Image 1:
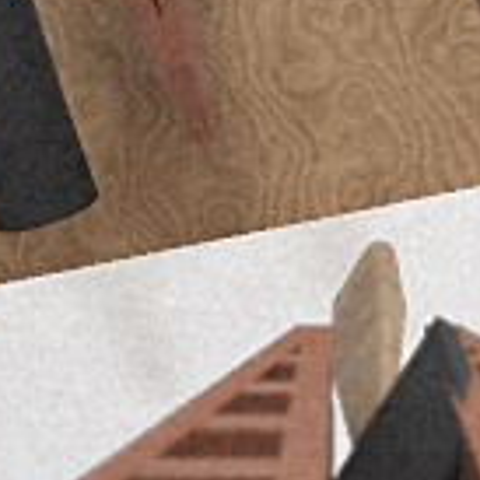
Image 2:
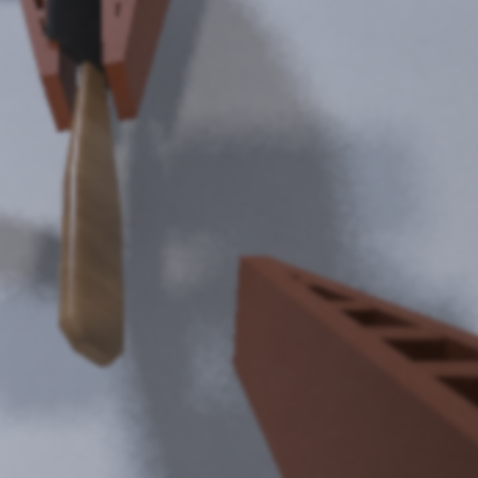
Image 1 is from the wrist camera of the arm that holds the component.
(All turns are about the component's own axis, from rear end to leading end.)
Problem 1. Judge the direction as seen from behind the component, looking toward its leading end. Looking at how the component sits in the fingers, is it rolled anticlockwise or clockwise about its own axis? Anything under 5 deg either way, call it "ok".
Clockwise
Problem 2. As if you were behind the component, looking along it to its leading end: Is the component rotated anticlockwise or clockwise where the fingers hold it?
Clockwise
